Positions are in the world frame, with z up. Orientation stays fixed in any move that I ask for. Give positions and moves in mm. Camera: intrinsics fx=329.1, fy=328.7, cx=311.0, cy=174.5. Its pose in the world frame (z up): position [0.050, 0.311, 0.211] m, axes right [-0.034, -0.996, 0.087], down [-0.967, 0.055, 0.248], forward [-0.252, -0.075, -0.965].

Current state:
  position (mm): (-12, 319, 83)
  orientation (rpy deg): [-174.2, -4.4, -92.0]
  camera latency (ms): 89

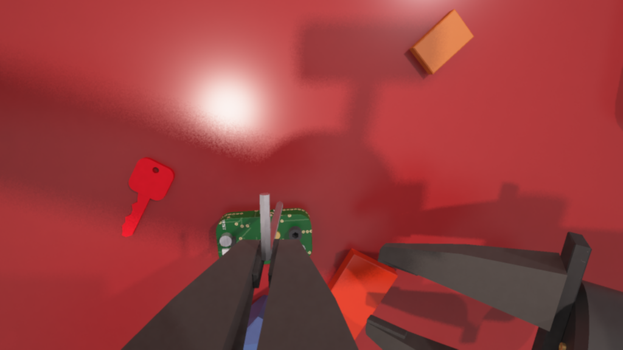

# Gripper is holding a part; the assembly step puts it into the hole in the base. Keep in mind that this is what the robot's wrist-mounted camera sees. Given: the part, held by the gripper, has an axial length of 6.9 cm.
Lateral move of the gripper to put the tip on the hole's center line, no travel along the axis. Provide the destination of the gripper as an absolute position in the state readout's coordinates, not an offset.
(-38, 311, 83)
